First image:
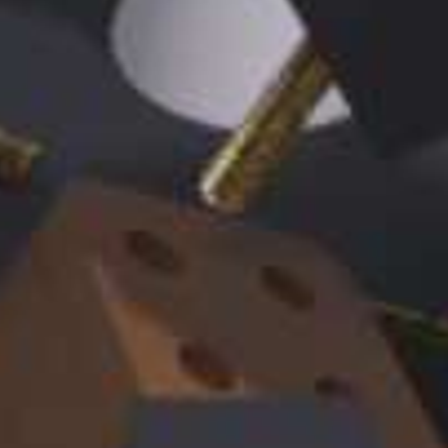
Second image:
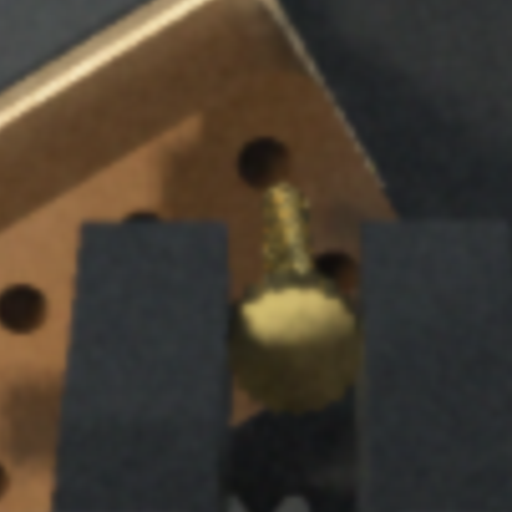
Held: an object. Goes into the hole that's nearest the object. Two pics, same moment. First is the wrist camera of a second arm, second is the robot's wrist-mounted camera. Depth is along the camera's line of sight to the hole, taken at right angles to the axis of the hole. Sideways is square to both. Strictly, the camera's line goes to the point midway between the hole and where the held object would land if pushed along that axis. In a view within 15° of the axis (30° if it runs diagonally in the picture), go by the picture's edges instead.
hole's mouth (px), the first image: (153, 253)
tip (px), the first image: (220, 194)
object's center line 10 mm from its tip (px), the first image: (276, 118)
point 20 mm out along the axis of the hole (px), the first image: (265, 88)
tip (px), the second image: (284, 205)
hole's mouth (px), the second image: (264, 163)
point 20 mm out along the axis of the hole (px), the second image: (291, 223)
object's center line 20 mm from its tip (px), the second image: (289, 275)
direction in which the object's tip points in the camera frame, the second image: [-0.03, -0.41, 0.91]
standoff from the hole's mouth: 8 mm
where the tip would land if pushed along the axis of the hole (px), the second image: (273, 182)
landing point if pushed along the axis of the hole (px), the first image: (175, 259)

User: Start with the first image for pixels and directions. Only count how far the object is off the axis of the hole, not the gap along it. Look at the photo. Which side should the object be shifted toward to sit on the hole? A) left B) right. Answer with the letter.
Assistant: A

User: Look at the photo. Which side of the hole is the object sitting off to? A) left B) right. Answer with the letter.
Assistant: B

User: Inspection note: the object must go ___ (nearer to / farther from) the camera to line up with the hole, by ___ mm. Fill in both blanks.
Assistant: Nearer to, 1 mm

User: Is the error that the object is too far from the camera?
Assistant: Yes

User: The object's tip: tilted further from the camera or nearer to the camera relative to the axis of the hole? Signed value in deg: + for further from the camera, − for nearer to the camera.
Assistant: 7

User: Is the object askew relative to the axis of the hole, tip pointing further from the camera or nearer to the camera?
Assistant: further

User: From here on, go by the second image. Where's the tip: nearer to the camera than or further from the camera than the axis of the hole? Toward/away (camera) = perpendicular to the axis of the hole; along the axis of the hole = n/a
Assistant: further

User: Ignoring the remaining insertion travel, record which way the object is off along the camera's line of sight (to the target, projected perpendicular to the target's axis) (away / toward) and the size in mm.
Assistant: Away, 2 mm
